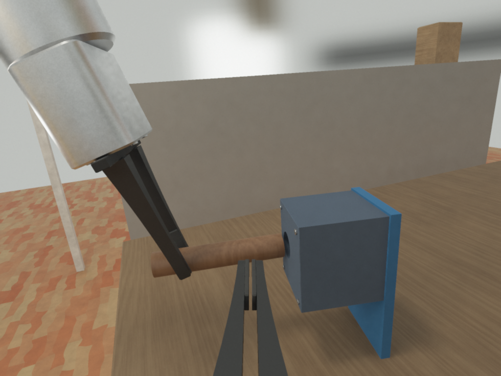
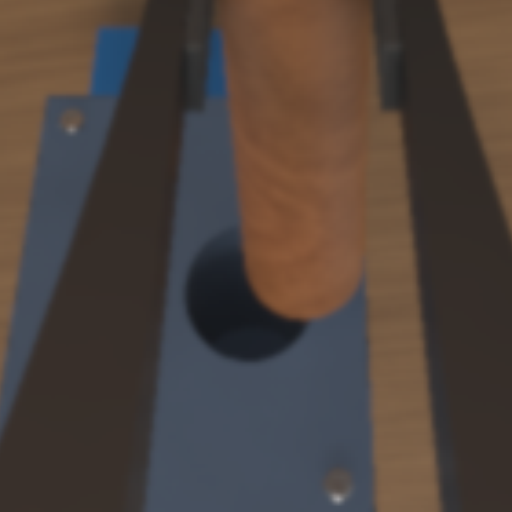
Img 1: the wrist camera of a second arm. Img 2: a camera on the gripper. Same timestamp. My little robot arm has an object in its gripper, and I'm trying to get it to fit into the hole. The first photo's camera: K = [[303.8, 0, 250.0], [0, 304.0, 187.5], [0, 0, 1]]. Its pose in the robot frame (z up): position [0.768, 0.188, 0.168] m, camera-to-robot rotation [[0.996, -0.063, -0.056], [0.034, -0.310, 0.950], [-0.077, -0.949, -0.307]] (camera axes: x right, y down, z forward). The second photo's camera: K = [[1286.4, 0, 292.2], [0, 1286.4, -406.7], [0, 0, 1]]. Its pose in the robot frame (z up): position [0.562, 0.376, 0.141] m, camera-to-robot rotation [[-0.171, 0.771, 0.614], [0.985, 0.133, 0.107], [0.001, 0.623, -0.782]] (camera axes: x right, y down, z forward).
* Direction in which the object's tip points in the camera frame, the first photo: [0.98, -0.13, 0.13]
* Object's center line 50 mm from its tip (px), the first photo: [222, 254]
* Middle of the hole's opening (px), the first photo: [286, 244]
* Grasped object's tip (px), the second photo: [304, 255]
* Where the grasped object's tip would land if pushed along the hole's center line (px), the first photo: [284, 244]
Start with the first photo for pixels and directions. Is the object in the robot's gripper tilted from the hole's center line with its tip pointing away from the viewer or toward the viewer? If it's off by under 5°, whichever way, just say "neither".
neither
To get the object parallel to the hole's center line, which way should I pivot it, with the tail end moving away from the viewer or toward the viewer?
Away
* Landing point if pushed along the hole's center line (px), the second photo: [304, 262]
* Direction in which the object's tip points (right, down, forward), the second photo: [0.02, 0.78, 0.62]
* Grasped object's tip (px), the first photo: [281, 245]
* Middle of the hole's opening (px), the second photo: [250, 290]
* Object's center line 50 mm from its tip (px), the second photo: [298, 91]
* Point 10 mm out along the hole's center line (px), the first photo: [274, 246]
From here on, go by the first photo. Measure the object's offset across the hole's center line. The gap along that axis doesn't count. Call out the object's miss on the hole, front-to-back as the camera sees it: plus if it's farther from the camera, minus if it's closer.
+10.0 mm
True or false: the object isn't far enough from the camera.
False
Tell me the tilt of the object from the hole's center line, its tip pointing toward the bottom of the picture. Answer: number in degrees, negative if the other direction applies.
-1
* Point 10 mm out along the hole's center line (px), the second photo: [250, 262]
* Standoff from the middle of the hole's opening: 2.4 mm
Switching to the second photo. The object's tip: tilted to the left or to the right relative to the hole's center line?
Right
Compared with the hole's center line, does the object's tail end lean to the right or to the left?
Left
